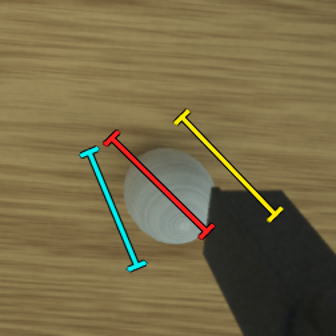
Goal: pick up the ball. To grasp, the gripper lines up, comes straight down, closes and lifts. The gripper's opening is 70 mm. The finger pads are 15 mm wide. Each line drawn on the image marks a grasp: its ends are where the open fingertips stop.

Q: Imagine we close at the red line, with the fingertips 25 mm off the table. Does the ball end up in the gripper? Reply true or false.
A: true
